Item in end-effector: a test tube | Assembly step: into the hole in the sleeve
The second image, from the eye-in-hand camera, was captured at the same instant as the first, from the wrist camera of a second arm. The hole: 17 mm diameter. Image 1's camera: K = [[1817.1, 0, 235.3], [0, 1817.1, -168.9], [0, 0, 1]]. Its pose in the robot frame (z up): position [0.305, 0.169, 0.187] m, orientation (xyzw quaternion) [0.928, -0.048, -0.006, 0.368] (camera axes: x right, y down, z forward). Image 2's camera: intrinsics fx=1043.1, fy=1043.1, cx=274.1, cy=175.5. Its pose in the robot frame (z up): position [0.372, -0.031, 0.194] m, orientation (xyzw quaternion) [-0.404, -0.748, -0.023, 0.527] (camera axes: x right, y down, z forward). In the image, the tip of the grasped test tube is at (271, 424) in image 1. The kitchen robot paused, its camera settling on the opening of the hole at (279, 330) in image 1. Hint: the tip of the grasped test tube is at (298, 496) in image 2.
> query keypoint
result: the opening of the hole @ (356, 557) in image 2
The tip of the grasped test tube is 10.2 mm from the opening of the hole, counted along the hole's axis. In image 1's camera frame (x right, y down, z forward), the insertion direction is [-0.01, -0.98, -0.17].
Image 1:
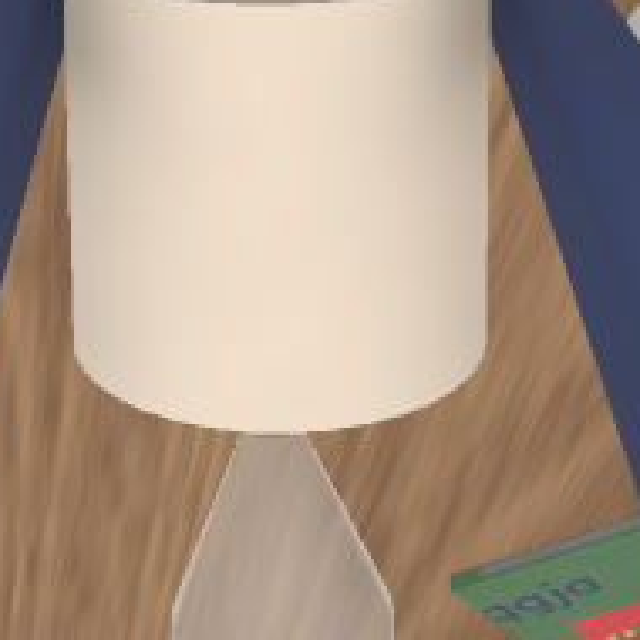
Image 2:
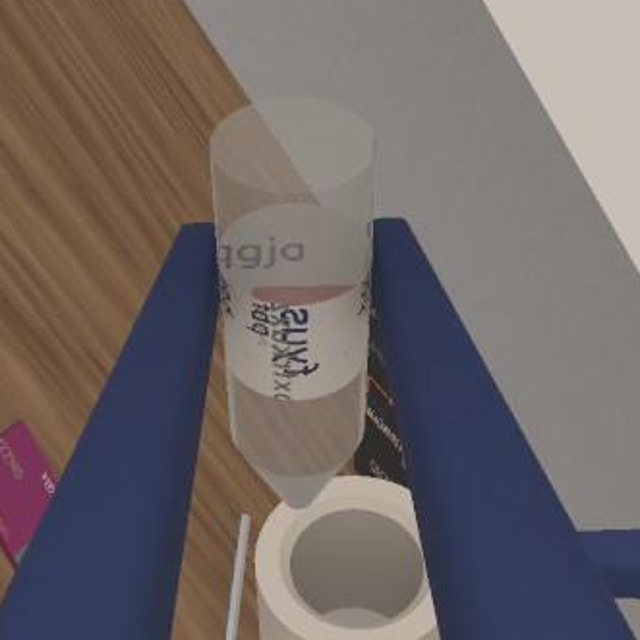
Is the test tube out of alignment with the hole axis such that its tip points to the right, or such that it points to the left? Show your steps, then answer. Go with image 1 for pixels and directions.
Tip at (271, 424)
10 mm back along its center line: (279, 560)
If it were straight, that would be at (273, 559)
The difference has a component of 5.9 px to the right
At about 14.56 px/mm, that's 5.9 / 14.56 = 0.4 mm
Its rear end leans asin(0.4 / 10) = 2° that way, so its tip points to the left
Answer: left
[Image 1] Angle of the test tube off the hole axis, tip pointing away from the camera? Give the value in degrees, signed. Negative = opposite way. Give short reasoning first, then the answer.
Tip at (271, 424)
10 mm back along its center line: (279, 560)
If it were straight, that would be at (273, 559)
The difference has a component of 1.2 px nearer to the camera
At about 8.27 px/mm, that's 1.2 / 8.27 = 0.1 mm
Its rear end leans asin(0.1 / 10) = 1° that way, so its tip points further from the camera
Answer: 1
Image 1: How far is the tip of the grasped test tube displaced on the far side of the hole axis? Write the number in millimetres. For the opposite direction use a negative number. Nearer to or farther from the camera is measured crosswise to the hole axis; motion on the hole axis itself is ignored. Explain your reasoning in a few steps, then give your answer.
Image 1: tip at (271, 424), hole at (279, 330)
Image 2: tip at (298, 496), hole at (356, 557)
Let g be the gap along the axis, d the offset away from image 1's camera, and s the offset to the right in image 1
s ≈ -0.5 mm
In image 1 it looks 6.1 mm out along the axis: 0.9 g - 0.43 d = 6.1
In image 2 it looks -7.3 mm across the axis (right is positive): -1.0 d - 0.05 s = -7.3
Solving: g = 10.3 mm, d = 7.3 mm
Answer: 7.3
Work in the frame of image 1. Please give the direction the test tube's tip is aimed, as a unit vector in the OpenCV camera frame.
[-0.05, -0.99, -0.16]
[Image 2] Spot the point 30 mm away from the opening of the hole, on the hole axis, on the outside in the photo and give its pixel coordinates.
(360, 389)
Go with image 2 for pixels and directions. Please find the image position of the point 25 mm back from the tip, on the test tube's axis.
(296, 353)
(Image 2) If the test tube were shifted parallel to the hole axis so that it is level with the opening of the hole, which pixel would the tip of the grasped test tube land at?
(299, 548)
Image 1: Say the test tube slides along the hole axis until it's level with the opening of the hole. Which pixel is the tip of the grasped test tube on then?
(270, 282)
